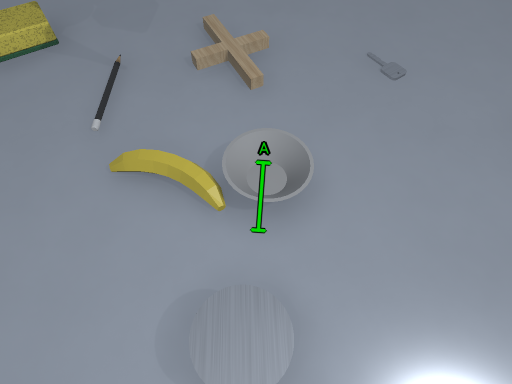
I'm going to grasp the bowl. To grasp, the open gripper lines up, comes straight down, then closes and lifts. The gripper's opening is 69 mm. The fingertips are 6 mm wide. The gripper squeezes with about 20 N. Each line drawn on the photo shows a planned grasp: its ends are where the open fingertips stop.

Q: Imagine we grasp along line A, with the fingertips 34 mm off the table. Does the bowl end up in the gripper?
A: No.

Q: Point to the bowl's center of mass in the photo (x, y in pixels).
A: [267, 172]
